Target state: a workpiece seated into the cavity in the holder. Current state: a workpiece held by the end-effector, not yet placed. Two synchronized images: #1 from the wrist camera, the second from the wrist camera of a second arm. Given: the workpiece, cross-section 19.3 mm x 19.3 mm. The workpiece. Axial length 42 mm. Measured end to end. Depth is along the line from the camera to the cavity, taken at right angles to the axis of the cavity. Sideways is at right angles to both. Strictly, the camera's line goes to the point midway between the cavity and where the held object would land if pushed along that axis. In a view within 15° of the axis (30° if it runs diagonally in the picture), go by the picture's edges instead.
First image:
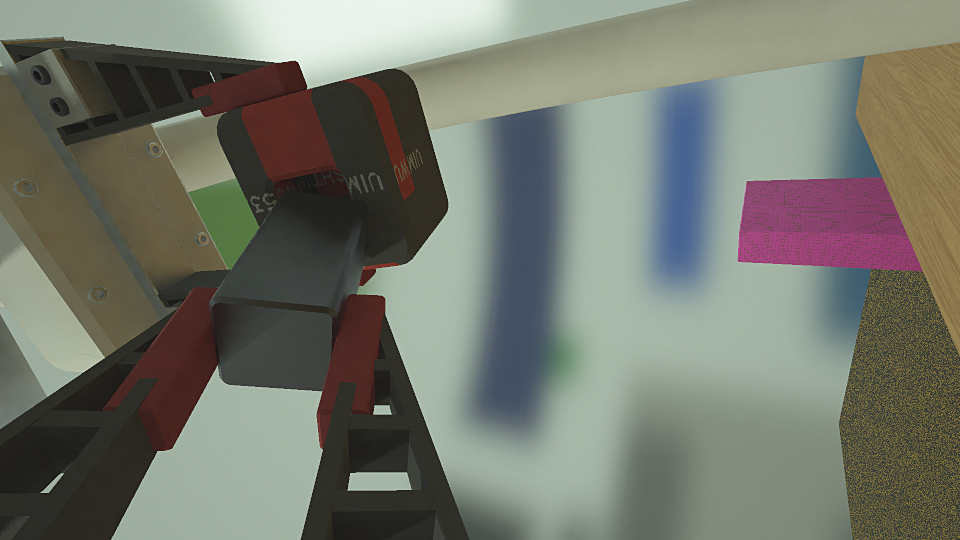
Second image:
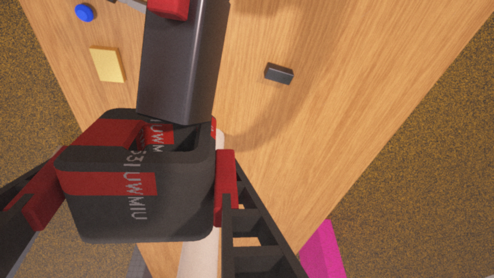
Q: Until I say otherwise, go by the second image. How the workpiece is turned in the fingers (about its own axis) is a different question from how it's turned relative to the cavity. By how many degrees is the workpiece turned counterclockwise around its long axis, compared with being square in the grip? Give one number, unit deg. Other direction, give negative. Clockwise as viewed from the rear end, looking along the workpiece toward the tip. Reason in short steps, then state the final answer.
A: Across its tip, its midline runs from [154, 112] to [197, 124]
Square in the fingers, that would run from [152, 112] to [198, 124]
So it's rolled about 4° clockwise
Final answer: -4
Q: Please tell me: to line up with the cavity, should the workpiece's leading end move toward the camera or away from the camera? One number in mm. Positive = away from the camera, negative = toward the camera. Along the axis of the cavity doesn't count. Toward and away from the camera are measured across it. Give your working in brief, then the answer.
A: The second image: tip at [175, 118], cavity at [165, 133]
The first image: tip at [325, 230], cavity at [317, 215]
Let g be the gap along the axis, d the offset away from the second image's camera, and s the offset to the right in the second image
s ≈ 3.5 mm
In the second image it looks 5.0 mm out along the axis: 0.89 g + 0.46 d - 0.01 s = 5.0
In the first image it looks 0.8 mm out along the axis: 0.62 g - 0.78 d + 0.13 s = 0.8
Solving: g = 4.2 mm, d = 2.9 mm
Final answer: -2.9
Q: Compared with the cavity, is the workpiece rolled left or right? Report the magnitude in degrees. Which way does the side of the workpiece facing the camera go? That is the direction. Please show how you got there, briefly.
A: Across its tip, its midline runs from [154, 112] to [197, 124]
Matched to the cavity, that would run from [148, 113] to [200, 122]
So it's rolled about 25° left
Final answer: Left, 25°
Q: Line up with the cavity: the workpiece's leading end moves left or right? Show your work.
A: Tip at [175, 118], cavity at [165, 133]
Gap along the axis ≈ 4.2 mm
Pushed straight in, it lands at [176, 129]
Its miss has a component of 10.4 px right
Scale that way ≈ 2.99 px/mm
Offset = 10.4 / 2.99 = 3.5 mm
Final answer: Left
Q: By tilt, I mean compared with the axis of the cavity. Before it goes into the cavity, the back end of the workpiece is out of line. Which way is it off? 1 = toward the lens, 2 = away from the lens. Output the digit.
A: 2
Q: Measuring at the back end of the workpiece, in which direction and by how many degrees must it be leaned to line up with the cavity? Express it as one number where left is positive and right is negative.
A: +11°
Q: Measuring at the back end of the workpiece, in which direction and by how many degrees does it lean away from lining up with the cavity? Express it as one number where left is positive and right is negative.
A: -11°
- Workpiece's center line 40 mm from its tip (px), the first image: [278, 343]
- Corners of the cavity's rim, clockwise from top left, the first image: [267, 184], [337, 169], [366, 246], [299, 256]
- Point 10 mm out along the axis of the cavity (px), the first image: [294, 231]
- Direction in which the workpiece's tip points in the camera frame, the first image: [-0.08, -0.54, 0.84]
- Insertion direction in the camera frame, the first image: [0.21, -0.47, 0.86]
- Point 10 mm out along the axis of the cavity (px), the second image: [163, 106]
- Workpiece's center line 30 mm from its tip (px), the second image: [188, 27]
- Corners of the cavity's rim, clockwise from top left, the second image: [143, 120], [197, 122], [192, 149], [125, 148]
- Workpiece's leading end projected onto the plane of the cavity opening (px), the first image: [333, 224]
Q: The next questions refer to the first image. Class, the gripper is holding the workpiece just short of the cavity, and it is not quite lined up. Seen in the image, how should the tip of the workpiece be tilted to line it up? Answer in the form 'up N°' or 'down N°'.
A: down 14°
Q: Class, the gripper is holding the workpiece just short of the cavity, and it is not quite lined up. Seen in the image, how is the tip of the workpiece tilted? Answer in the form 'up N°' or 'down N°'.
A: up 14°
